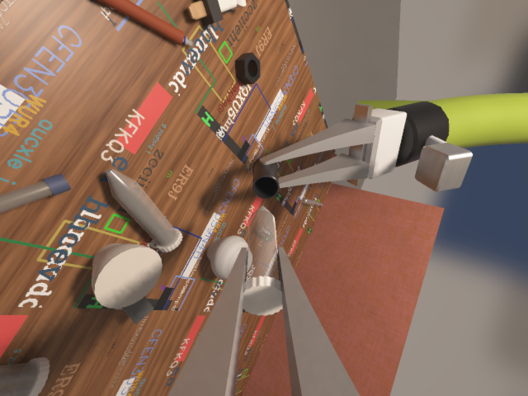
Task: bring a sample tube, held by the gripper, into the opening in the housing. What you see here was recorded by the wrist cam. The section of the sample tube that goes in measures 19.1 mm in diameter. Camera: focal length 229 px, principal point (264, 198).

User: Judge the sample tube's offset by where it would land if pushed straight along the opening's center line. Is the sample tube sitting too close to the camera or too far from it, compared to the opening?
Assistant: Too far
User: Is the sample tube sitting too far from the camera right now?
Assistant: Yes
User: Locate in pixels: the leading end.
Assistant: (262, 208)
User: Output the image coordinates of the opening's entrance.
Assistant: (266, 187)
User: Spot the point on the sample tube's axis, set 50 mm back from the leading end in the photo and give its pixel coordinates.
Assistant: (262, 251)
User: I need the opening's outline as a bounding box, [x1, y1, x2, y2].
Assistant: [254, 176, 277, 197]
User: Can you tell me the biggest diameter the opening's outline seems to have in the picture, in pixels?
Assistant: 24 px
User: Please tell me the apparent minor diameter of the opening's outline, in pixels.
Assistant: 21 px
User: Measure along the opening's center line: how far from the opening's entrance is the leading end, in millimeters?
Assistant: 18 mm
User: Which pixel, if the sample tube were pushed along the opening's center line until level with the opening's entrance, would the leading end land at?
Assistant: (262, 197)
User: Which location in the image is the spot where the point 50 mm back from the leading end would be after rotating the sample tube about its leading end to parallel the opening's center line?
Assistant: (262, 251)
